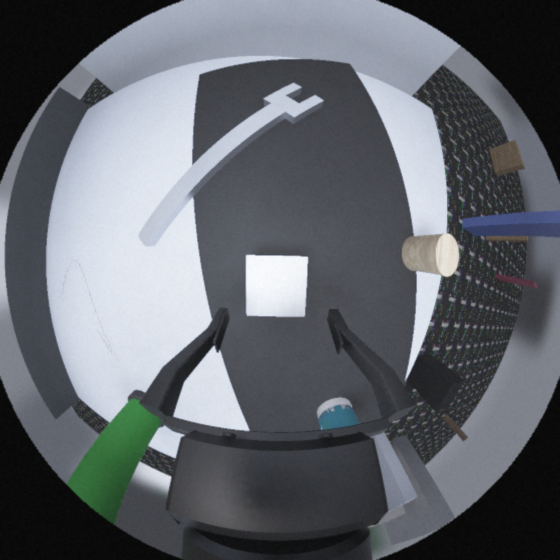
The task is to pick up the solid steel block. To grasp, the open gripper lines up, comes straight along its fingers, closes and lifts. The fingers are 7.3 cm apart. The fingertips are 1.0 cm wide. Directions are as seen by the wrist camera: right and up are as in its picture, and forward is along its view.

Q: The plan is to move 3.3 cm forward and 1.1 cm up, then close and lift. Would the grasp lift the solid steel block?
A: Yes.

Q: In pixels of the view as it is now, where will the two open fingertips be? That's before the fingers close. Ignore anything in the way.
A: (238, 295) and (318, 296)

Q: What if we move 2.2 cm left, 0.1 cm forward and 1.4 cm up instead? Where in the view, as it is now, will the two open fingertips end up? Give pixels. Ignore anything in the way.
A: (201, 293) and (298, 295)

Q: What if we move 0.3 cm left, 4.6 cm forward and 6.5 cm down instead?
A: (241, 365) and (311, 366)

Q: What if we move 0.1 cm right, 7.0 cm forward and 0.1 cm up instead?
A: (246, 301) and (312, 301)

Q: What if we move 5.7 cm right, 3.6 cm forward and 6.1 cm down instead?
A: (299, 366) and (366, 361)
